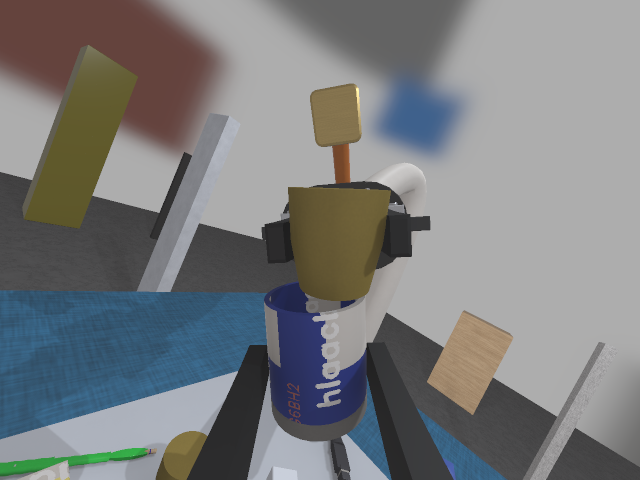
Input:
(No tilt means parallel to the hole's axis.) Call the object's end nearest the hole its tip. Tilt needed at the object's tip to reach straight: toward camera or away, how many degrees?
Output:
Toward, 5.5°
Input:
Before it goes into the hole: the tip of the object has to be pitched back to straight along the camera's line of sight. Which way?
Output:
Toward the lens
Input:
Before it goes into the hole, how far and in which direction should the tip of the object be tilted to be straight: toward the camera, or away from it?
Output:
5.5° toward the camera
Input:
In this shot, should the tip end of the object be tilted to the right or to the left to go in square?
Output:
It should be tilted to the right.
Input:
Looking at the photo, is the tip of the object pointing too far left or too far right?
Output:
It's pointing too far left.
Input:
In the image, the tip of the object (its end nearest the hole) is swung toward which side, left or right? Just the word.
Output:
left
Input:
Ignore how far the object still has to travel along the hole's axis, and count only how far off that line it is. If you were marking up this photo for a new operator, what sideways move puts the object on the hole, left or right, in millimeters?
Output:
Left, 8 mm
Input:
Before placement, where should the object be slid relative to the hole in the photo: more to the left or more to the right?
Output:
It should be slid more to the left.
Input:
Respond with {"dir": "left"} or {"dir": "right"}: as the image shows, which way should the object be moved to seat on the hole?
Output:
{"dir": "left"}
